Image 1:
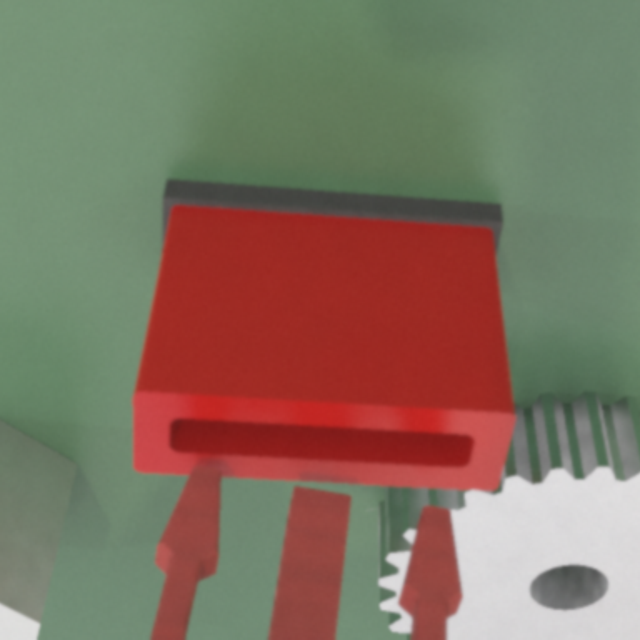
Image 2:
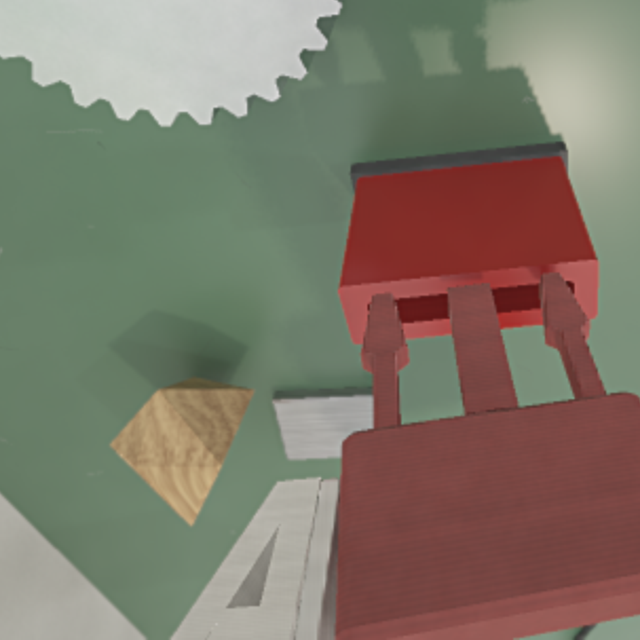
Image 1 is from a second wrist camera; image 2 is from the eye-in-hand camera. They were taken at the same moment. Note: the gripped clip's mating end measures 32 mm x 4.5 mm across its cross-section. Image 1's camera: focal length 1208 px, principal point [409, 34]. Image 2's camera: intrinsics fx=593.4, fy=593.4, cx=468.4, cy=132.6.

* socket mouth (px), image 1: [322, 443]
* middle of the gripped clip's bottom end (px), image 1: [320, 499]
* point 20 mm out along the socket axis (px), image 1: [315, 618]
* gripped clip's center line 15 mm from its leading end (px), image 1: [302, 629]
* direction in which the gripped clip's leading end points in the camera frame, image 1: [0.06, -0.54, 0.84]
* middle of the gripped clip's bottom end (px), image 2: [468, 293]
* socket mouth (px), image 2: [471, 303]
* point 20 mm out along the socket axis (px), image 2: [481, 418]
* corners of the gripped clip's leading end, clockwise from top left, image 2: [371, 294], [560, 271], [559, 292], [374, 315]
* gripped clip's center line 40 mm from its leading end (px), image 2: [529, 606]
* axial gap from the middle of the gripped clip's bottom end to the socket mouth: 3.1 mm
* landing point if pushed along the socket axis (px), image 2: [466, 278]
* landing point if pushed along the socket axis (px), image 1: [321, 475]
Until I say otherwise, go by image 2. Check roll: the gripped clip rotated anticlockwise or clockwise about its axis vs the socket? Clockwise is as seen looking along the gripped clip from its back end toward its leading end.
clockwise
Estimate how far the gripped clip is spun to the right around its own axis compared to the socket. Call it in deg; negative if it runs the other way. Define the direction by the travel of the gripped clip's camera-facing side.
4
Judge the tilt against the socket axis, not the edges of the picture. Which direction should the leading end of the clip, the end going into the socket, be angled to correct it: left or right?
right
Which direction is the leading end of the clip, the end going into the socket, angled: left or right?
left
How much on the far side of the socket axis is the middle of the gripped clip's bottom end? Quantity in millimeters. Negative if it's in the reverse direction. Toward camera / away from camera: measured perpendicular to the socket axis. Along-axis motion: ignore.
-5.6
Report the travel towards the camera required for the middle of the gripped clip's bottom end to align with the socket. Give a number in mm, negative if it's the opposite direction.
-5.6
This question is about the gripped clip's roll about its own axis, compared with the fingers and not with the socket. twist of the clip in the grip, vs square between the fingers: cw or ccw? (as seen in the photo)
cw
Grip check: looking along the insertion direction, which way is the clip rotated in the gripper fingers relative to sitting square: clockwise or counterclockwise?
Clockwise
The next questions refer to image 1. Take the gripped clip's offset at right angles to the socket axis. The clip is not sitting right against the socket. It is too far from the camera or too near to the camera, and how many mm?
Too far from the camera, by 5.6 mm.
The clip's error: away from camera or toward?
Away from the camera.
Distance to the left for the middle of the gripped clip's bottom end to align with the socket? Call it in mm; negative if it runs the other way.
0.0
